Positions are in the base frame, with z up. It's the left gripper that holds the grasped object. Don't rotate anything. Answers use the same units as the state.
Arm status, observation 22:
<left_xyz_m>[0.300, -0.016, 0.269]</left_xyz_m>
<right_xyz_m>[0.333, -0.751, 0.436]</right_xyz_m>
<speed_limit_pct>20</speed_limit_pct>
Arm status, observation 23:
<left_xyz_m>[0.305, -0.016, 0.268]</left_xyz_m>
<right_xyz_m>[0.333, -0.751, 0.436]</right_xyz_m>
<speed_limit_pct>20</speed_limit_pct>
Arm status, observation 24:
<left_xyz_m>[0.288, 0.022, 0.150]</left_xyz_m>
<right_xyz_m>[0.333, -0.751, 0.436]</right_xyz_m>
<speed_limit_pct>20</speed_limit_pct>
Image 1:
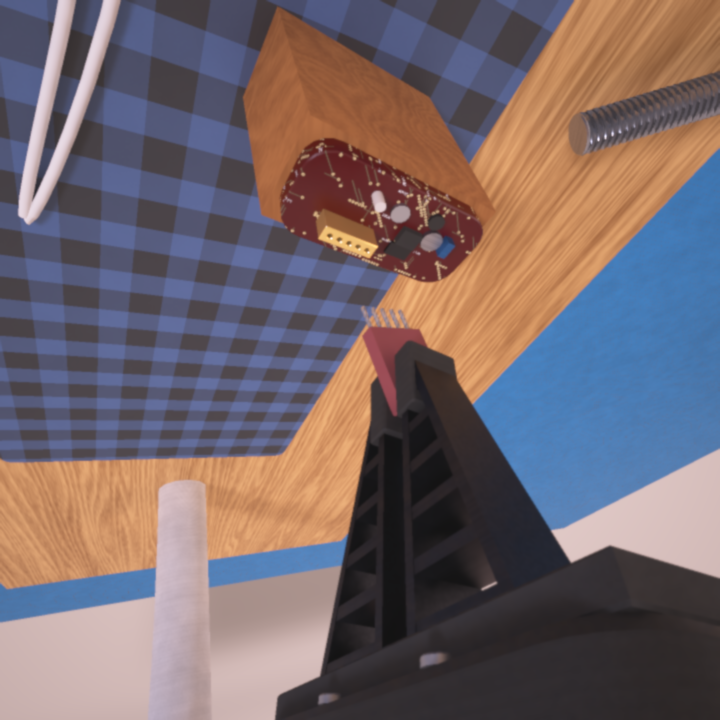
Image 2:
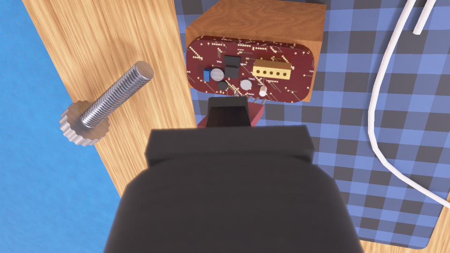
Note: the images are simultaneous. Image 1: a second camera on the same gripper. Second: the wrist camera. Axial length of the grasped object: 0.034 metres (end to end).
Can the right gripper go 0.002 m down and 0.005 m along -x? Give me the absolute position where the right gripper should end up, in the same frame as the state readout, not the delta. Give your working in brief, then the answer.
Now at [0.333, -0.751, 0.436]
Move by [-0.005, 0.000, -0.002]
x: 0.333 - 0.005 = 0.328
y: -0.751 + 0.000 = -0.751
z: 0.436 - 0.002 = 0.434
So: [0.328, -0.751, 0.434]
